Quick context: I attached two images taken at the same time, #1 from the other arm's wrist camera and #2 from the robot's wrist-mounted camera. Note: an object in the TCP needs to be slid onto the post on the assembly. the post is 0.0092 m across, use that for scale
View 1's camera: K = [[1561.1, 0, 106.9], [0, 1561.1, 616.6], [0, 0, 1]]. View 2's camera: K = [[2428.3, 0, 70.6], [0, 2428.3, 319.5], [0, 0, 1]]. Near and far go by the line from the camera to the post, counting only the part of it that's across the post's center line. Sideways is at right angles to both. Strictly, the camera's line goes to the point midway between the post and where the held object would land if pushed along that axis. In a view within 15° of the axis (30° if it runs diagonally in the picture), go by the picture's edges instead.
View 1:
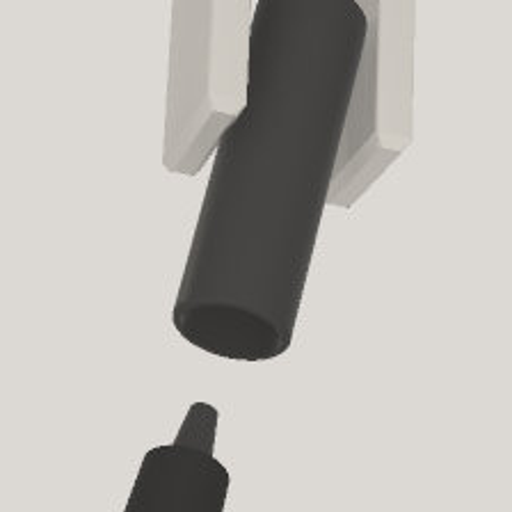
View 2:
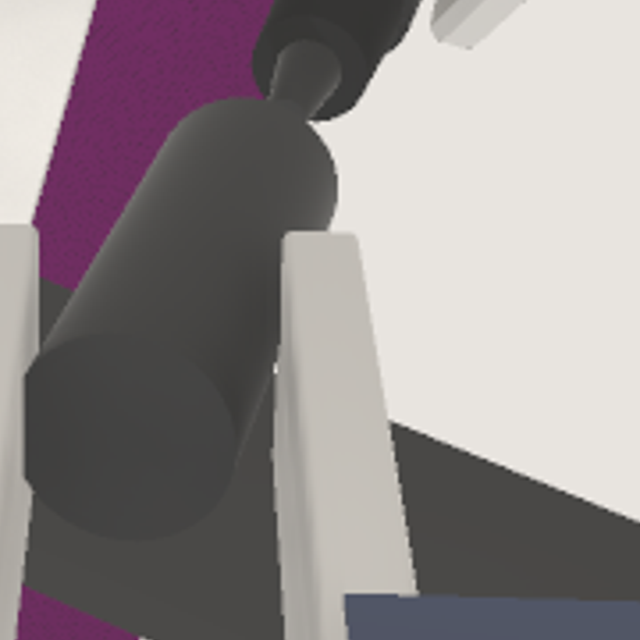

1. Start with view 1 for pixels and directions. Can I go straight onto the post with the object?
No. Tilt the object's tail end 10 deg away from the camera, pivoting on its leading end. Then push it straight on.
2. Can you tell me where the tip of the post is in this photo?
[203, 411]
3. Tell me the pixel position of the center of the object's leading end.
[230, 331]
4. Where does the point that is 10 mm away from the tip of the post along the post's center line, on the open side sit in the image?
[228, 329]
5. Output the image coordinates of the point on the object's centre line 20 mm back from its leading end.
[275, 158]
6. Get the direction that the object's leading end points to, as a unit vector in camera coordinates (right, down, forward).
[-0.25, 0.93, -0.28]
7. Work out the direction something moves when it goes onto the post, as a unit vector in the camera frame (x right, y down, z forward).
[-0.26, 0.86, -0.44]
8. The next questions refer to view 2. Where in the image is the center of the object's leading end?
[247, 183]
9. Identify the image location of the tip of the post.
[285, 117]
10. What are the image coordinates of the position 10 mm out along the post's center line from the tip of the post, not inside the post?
[249, 190]
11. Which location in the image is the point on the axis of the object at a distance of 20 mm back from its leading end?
[186, 306]
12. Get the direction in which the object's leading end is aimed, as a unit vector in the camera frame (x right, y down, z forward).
[0.24, -0.40, 0.88]
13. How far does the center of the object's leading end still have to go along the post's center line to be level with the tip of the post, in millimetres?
10 mm
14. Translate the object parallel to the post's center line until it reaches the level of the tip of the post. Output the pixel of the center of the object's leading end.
[282, 112]
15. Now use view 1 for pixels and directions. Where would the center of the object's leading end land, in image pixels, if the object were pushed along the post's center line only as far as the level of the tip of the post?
[207, 410]
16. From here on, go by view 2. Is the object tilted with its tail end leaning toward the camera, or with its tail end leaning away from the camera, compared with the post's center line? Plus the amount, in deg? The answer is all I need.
10 deg toward
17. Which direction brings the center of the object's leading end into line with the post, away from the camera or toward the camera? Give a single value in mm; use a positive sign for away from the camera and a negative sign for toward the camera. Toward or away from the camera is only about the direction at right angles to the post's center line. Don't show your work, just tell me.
0
